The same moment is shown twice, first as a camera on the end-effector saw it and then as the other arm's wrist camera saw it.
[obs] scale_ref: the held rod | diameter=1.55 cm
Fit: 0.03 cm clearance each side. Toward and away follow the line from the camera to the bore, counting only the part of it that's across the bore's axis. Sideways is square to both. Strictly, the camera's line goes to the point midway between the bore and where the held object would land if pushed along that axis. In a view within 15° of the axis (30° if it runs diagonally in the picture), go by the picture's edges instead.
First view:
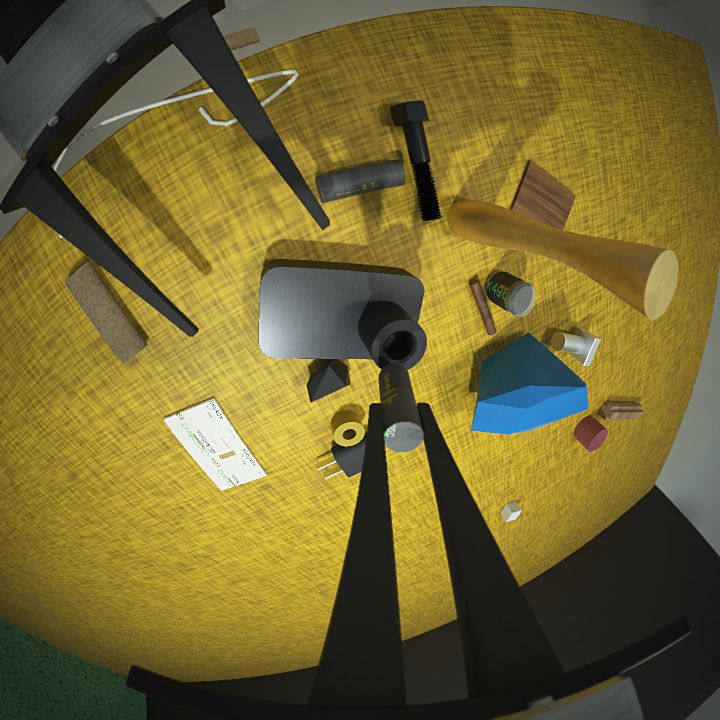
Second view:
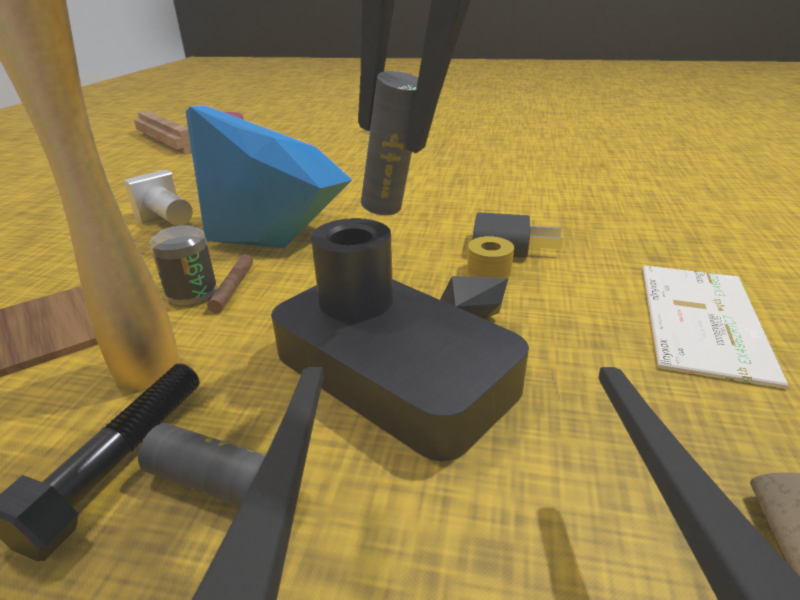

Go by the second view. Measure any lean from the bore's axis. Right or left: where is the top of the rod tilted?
right

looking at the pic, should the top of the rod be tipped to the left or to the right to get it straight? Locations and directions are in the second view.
left

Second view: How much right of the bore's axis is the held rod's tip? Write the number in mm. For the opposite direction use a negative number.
11.9

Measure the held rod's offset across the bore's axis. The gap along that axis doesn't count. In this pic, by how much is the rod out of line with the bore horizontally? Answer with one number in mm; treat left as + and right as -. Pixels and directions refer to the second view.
-11.9 mm

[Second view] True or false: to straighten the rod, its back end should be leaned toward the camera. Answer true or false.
false

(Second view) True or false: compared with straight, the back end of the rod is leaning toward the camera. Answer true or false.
true

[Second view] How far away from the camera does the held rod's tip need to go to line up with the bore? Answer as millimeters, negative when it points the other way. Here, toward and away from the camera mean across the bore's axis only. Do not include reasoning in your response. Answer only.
-5.4

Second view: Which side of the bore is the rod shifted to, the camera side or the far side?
The far side, 5.4 mm.

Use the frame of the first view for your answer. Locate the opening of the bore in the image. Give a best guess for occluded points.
(400, 347)

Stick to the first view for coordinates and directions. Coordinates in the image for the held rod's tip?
(393, 377)

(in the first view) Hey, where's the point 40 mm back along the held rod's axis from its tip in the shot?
(402, 427)

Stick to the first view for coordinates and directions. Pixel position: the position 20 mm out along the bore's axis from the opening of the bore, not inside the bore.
(414, 366)

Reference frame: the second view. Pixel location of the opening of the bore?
(351, 234)

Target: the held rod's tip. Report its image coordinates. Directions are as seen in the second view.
(381, 204)

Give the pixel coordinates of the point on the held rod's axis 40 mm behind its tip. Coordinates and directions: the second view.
(398, 99)

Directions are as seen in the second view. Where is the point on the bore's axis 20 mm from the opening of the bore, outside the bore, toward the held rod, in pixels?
(347, 182)

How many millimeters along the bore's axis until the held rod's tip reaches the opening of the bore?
9.2 mm

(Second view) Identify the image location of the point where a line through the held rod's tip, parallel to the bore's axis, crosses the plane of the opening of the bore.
(382, 226)

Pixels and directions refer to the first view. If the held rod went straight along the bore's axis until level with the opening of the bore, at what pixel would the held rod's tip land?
(388, 368)

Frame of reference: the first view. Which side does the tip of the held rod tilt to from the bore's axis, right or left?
Right

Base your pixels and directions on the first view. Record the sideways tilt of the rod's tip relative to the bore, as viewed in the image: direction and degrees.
Right, 11°
